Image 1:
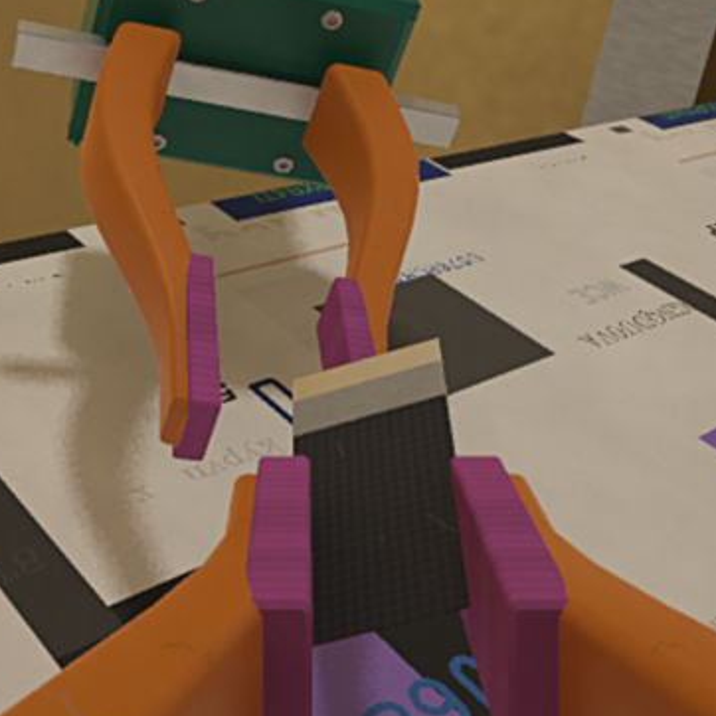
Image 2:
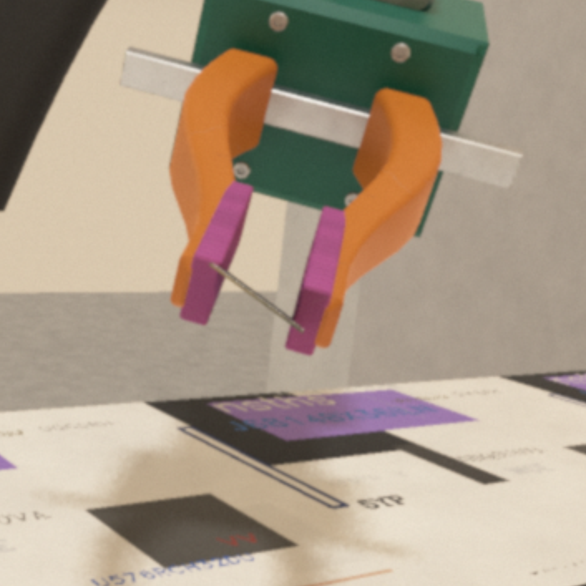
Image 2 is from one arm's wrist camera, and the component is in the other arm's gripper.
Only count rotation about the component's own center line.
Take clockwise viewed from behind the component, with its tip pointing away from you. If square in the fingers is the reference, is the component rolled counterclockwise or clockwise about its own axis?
counterclockwise

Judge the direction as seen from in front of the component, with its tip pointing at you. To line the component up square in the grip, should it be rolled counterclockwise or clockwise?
counterclockwise

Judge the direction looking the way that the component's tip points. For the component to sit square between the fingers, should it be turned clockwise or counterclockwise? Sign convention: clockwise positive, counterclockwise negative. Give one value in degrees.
20
